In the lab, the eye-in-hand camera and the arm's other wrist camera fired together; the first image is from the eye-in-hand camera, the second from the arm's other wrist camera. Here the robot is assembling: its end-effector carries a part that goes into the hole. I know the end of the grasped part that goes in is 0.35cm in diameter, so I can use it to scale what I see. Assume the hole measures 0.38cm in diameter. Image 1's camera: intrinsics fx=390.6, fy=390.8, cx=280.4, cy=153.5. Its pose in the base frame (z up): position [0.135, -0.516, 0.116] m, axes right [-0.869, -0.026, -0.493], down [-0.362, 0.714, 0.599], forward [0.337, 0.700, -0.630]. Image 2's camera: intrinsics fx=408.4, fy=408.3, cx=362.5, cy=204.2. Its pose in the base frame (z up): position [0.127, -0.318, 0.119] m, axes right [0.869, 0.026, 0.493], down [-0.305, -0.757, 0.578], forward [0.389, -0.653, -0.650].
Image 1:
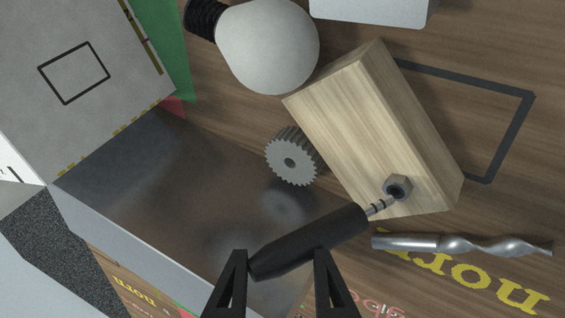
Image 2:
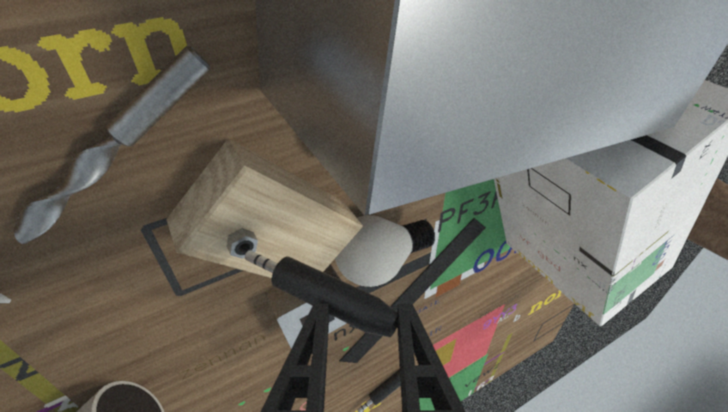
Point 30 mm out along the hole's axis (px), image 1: [363, 261]
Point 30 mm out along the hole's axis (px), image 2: [277, 318]
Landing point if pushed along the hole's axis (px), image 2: [244, 247]
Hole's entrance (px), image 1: [395, 191]
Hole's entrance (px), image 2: [244, 247]
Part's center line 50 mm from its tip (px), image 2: [387, 322]
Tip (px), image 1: [392, 198]
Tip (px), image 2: [247, 254]
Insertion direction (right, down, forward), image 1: [0.49, -0.60, 0.63]
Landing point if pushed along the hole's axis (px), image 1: [395, 191]
